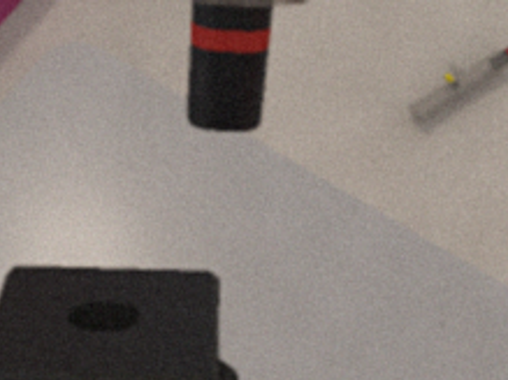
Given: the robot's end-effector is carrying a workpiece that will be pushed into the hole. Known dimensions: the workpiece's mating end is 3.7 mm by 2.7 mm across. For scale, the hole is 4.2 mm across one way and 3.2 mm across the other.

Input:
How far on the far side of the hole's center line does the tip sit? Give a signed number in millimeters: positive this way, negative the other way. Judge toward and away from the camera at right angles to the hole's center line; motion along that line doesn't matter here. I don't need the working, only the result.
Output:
-0.9
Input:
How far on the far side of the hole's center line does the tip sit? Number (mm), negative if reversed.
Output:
-0.9
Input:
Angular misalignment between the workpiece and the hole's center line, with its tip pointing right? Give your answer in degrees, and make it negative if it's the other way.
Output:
-2
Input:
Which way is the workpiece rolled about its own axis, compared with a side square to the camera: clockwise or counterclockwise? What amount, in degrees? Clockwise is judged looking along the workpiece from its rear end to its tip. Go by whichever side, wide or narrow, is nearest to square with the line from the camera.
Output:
counterclockwise, 3°
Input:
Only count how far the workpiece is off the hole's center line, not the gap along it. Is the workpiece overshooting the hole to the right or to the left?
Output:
right
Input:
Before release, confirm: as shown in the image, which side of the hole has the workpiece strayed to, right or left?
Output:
Right
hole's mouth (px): (104, 316)
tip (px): (223, 121)
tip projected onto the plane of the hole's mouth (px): (215, 324)
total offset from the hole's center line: 6.3 mm
